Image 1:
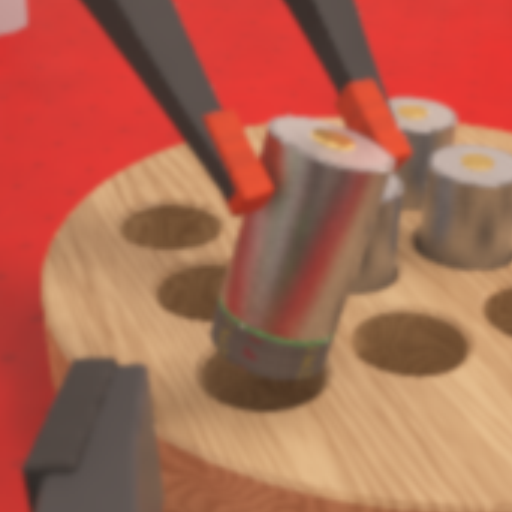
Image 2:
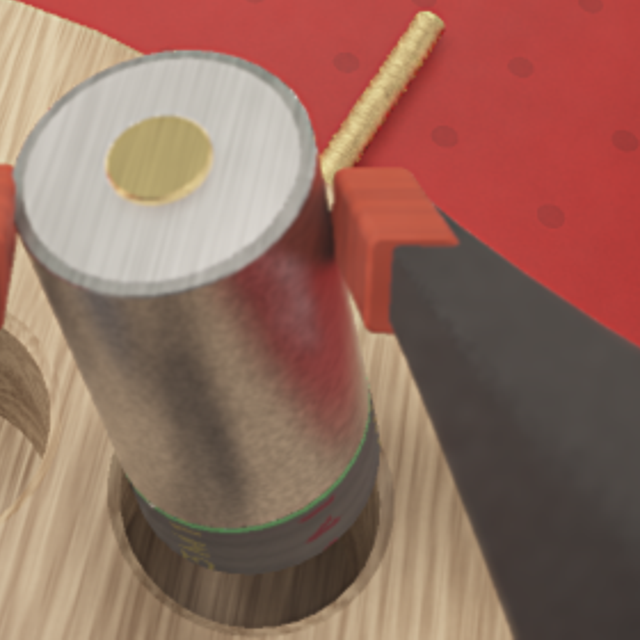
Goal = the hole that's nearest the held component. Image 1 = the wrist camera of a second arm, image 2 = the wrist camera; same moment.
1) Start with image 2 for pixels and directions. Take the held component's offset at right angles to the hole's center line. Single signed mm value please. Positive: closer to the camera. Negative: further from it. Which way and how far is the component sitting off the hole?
-1

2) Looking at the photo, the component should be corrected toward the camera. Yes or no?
Yes

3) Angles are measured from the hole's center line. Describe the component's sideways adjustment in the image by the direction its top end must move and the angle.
Right, 15°

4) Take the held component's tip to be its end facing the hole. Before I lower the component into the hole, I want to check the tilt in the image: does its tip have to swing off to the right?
No

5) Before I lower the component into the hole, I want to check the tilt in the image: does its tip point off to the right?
Yes
